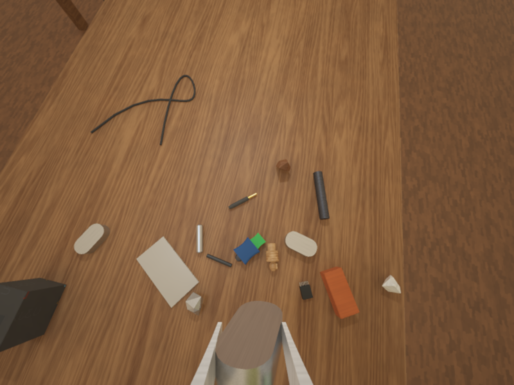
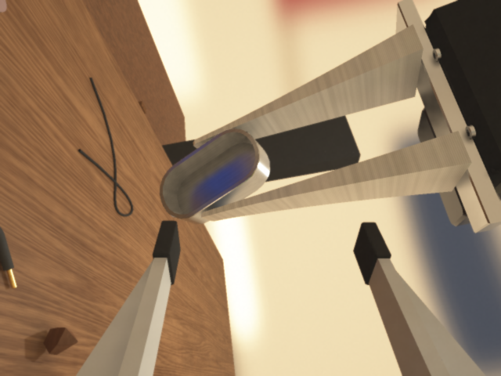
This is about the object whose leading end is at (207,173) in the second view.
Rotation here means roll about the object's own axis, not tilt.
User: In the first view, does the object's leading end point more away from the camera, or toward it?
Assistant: Away
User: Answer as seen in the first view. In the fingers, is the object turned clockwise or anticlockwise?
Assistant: Clockwise
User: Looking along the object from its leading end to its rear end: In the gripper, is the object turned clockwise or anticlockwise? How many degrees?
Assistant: Anticlockwise, 18°
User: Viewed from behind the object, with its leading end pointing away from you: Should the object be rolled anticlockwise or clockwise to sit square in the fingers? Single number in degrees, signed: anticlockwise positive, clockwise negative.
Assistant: 18
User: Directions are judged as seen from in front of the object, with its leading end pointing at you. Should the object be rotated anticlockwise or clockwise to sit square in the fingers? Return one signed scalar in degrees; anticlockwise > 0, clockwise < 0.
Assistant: -18
